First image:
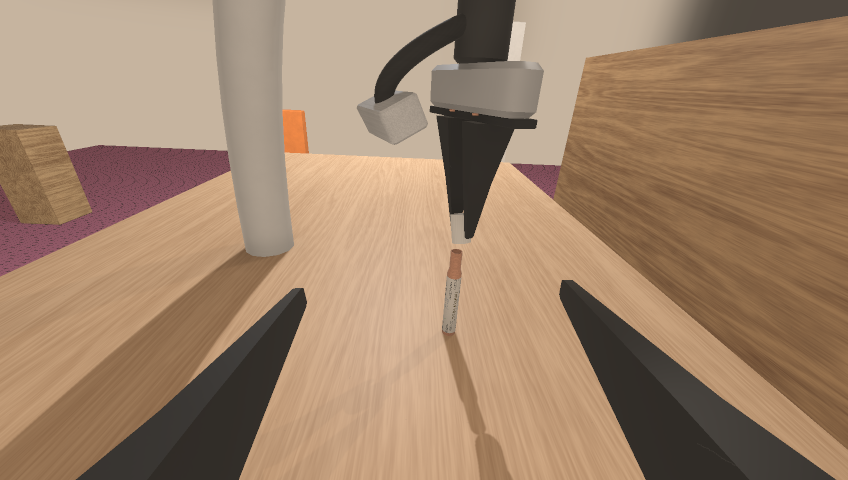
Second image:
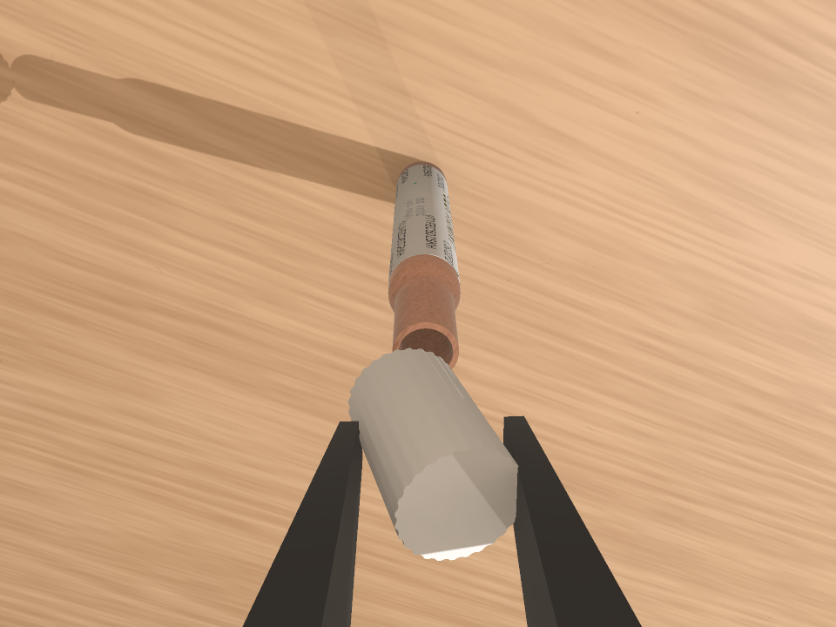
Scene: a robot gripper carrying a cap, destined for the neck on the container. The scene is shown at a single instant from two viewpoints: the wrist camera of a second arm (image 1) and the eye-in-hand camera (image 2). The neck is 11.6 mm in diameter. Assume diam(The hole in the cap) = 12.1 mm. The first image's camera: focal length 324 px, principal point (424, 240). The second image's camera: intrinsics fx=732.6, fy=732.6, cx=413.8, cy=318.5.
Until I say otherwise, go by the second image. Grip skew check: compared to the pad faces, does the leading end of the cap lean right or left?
left
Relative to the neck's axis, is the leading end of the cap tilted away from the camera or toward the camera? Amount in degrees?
0°
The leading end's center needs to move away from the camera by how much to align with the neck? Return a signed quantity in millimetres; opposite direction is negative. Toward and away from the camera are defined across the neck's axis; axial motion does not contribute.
-1.9
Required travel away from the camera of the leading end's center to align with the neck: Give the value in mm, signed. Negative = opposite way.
-1.9
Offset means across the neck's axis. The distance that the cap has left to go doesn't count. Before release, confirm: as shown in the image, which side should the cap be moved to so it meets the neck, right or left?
Right
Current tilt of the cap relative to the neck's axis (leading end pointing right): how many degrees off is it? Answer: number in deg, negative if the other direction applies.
-17
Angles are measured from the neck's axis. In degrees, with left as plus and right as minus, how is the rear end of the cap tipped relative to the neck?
-17°
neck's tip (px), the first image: (456, 251)
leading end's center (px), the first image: (461, 242)
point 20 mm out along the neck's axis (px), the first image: (458, 232)
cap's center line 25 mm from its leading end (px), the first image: (459, 216)
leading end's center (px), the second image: (402, 397)
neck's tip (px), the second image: (425, 352)
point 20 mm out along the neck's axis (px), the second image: (427, 418)
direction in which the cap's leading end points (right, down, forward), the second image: [-0.29, -0.43, 0.86]
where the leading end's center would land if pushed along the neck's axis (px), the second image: (404, 362)
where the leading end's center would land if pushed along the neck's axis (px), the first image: (460, 252)
